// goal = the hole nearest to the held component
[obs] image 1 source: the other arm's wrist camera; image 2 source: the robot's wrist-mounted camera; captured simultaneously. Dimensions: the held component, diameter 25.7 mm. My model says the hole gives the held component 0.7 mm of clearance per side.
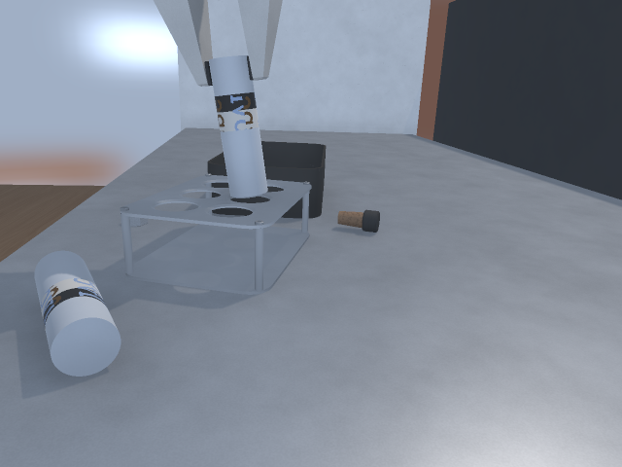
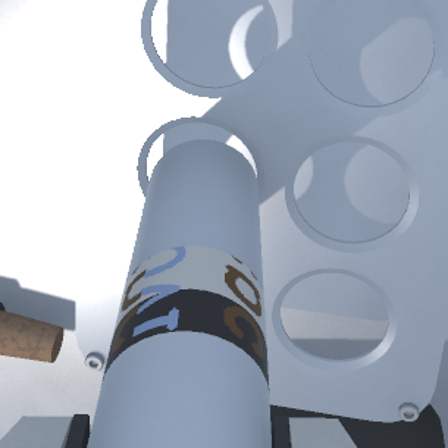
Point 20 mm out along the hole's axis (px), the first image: [250, 168]
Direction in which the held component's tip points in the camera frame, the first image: [0.11, 0.95, 0.29]
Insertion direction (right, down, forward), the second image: [0.13, -0.32, 0.94]
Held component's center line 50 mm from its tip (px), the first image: [238, 119]
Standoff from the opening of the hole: 2 mm
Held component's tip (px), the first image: [249, 194]
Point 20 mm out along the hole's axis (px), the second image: [182, 221]
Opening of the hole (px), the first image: [250, 197]
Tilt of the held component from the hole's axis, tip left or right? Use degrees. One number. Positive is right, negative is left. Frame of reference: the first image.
+8
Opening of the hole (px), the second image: [200, 176]
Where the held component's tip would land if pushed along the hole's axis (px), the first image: [249, 196]
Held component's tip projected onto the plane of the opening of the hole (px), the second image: [205, 182]
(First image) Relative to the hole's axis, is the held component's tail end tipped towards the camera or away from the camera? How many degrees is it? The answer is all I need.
Away, 2 deg
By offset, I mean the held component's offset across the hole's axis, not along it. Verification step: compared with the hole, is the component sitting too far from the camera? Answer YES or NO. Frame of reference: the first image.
YES
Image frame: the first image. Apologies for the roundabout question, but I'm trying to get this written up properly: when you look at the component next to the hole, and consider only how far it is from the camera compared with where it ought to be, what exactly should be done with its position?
Move it closer to the camera
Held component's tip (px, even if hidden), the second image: [203, 186]
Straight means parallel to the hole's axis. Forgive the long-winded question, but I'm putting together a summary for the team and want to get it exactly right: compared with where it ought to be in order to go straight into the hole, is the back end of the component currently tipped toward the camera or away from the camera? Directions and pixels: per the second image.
Toward
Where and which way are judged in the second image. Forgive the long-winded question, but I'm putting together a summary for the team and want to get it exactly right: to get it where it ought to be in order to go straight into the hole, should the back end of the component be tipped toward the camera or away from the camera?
Away
